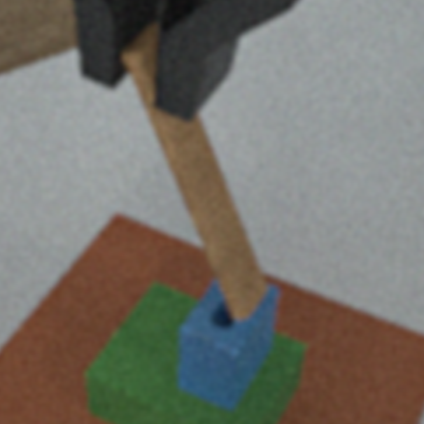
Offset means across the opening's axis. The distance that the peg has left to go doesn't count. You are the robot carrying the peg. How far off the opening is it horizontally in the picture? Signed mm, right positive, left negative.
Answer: +5 mm
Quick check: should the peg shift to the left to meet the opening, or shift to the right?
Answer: It should shift to the left.
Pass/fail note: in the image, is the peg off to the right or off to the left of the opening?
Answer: Off to the right
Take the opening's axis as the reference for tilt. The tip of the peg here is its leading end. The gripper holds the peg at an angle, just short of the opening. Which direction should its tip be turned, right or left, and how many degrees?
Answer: Left, 22.0 degrees
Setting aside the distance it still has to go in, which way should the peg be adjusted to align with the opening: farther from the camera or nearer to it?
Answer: Farther
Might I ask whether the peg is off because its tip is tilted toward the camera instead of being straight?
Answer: Yes
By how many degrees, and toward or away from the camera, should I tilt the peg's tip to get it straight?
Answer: 10.9 degrees, away from the camera.
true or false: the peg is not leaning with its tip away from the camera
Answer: true
